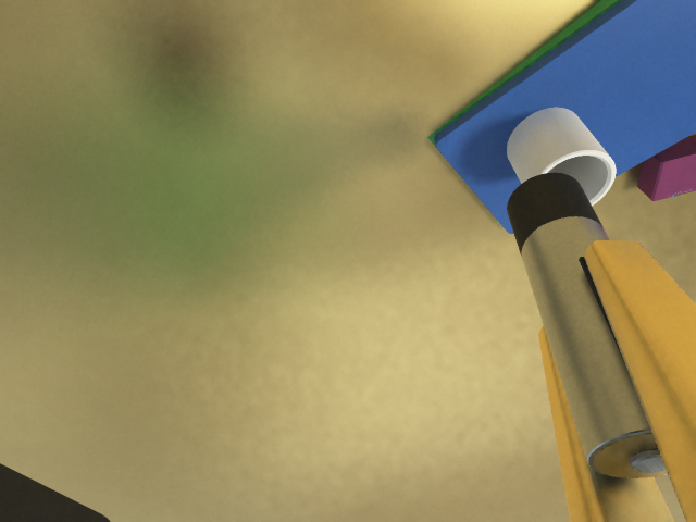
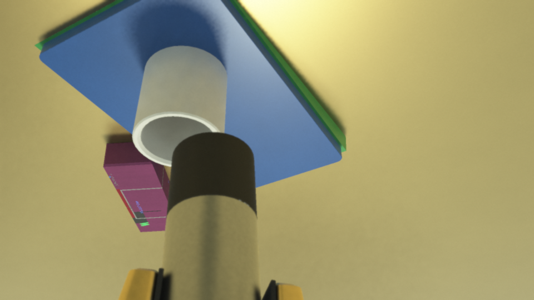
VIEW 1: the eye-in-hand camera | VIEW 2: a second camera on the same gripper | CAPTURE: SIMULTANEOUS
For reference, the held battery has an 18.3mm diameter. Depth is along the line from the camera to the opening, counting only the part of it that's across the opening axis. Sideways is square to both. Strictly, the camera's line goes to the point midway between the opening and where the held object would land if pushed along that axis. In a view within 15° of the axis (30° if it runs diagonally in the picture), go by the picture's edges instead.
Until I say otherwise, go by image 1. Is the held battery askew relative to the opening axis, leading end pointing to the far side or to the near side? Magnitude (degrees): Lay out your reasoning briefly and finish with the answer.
If it were straight, the held battery would be seen about 46° from end-on
It's seen about 41° from end-on
Its rear end leans 46 - 41 = 5° to the near side, so its leading end points to the far side
Answer: Far side, 5°
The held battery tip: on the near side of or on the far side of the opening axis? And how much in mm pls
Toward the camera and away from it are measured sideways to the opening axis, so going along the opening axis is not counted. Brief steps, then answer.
Image 1: leading end at (543, 202), opening at (573, 186)
Image 2: leading end at (213, 159), opening at (178, 142)
Let g be the gap along the axis, d the offset away from image 1's camera, and s the offset to the right in image 1
s ≈ -8.2 mm
In image 1 it looks -0.3 mm out along the axis: 0.72 g + 0.7 d + 0.03 s = -0.3
In image 2 it looks 8.1 mm across the axis (right is positive): -0.77 d + 0.64 s = 8.1
Solving: g = 16.8 mm, d = -17.3 mm
Answer: Near side, 17.3 mm
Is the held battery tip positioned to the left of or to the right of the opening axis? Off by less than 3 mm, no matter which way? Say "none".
Left
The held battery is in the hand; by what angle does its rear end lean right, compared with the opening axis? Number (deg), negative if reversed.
-4
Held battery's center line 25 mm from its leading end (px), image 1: (573, 272)
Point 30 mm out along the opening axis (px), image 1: (620, 259)
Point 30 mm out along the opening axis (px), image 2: (166, 244)
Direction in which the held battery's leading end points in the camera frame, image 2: [-0.05, -0.73, 0.68]
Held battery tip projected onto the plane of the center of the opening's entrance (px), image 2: (217, 103)
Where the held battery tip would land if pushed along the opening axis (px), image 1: (522, 164)
